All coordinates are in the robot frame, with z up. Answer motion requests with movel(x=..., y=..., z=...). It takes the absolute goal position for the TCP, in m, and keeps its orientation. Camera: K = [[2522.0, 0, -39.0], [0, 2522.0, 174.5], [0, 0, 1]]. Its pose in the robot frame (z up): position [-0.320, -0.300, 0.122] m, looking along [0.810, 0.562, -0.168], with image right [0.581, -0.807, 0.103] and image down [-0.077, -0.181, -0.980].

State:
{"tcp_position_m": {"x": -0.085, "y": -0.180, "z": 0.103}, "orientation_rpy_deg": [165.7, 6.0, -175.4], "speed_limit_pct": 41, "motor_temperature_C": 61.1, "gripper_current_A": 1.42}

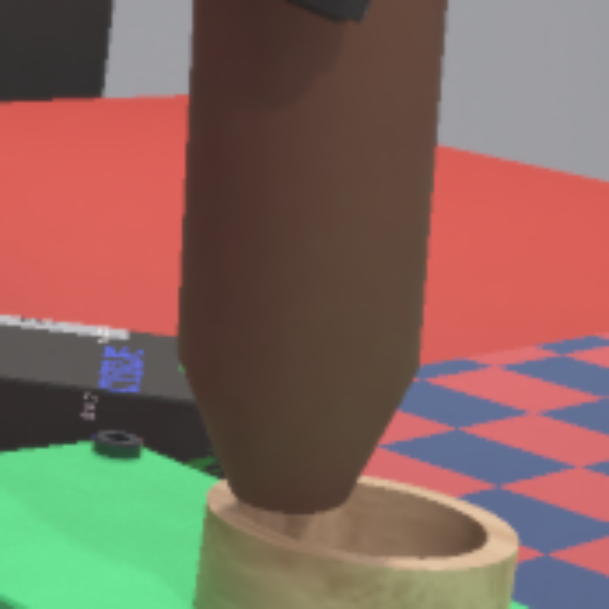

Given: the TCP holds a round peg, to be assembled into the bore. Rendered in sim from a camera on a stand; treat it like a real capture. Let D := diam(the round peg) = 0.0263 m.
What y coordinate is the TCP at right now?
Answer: -0.180
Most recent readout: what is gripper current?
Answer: 1.42 A
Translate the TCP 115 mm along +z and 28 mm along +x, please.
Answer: movel(x=-0.057, y=-0.180, z=0.218)
